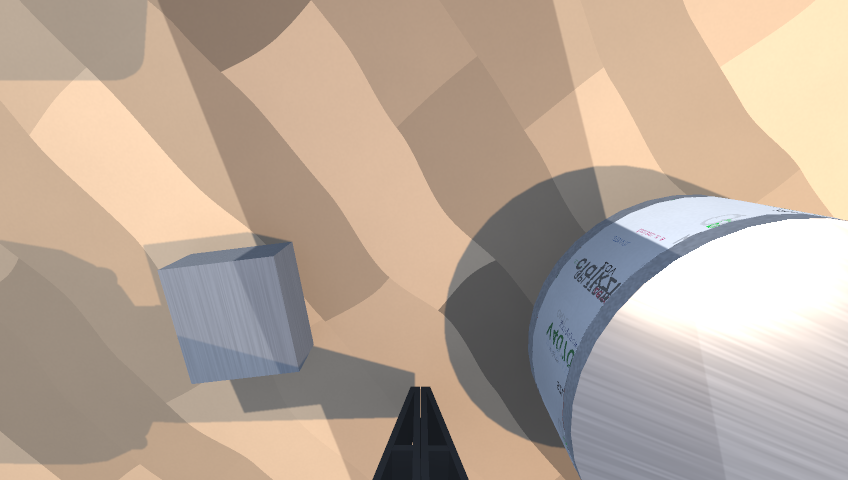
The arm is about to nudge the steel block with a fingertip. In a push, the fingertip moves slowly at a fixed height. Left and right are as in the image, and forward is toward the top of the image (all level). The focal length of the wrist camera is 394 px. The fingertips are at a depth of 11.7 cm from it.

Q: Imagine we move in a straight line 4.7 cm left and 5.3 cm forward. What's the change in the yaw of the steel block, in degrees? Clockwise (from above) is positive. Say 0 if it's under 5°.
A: -24
